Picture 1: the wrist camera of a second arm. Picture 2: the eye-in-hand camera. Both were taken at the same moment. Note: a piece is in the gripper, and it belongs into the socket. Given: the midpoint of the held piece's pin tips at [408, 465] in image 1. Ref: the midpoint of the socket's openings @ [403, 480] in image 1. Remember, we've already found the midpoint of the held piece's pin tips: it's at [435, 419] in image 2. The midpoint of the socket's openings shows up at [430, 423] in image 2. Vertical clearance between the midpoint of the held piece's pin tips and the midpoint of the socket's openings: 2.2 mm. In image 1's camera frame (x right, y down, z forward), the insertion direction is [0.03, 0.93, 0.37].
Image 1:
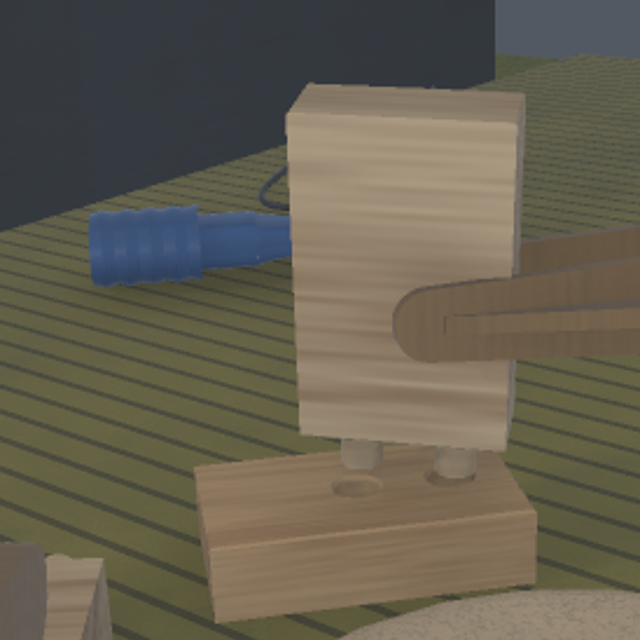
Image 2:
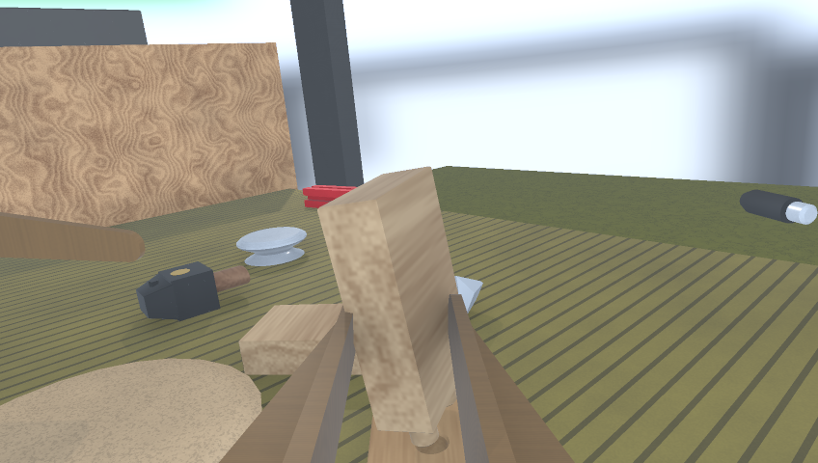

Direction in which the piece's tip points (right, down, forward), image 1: [0.02, 0.87, 0.49]
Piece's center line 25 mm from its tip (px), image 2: [417, 341]
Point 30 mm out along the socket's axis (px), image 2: [421, 329]
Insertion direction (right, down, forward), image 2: [0.09, 0.96, 0.26]
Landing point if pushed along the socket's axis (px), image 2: [436, 425]
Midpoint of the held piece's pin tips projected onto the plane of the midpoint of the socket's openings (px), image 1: [408, 476]
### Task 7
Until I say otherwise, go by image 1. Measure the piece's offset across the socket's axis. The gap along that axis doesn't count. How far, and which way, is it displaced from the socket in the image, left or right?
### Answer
1.0 mm right
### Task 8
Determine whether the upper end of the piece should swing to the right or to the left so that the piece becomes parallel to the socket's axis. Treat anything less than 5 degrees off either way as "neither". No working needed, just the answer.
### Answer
neither
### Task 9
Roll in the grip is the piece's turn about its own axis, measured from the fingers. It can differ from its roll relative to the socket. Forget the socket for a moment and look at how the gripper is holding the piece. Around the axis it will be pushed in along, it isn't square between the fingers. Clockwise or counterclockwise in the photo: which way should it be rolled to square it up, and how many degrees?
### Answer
counterclockwise, 21 degrees
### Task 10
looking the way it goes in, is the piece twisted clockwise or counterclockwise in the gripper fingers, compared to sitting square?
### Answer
clockwise
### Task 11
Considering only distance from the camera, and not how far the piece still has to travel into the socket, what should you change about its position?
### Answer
Move it closer to the camera
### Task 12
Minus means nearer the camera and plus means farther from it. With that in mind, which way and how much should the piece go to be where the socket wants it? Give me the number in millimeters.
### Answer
-1.8 mm
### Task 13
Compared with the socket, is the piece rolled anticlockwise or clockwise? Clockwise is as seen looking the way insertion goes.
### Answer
Clockwise
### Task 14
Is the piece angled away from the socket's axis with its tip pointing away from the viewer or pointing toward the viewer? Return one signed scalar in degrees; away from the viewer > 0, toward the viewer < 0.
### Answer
+7
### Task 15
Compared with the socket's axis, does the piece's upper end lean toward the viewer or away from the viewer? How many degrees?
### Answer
Toward, 7 degrees
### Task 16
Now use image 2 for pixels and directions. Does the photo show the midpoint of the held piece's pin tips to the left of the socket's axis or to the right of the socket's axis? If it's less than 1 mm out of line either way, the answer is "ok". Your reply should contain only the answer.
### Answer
Right
